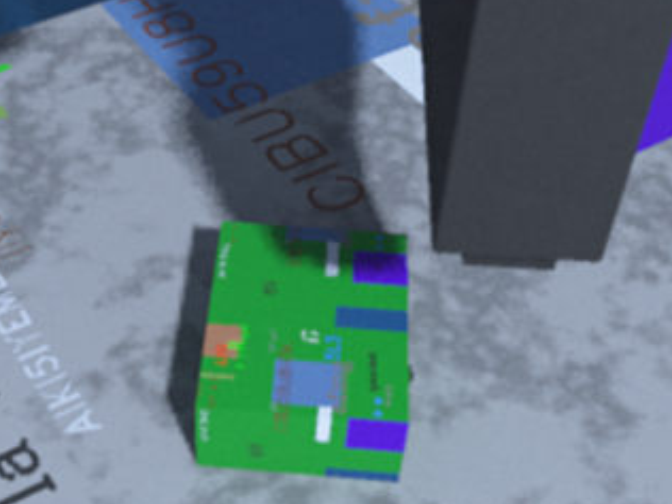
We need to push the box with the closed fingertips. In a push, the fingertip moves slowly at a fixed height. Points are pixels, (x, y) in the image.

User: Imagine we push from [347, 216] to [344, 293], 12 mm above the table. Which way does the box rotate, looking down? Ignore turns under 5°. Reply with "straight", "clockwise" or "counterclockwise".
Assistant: clockwise

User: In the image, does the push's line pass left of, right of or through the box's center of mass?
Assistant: Right of it

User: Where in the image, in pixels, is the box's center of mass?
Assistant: [306, 345]

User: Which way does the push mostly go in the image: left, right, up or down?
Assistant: down
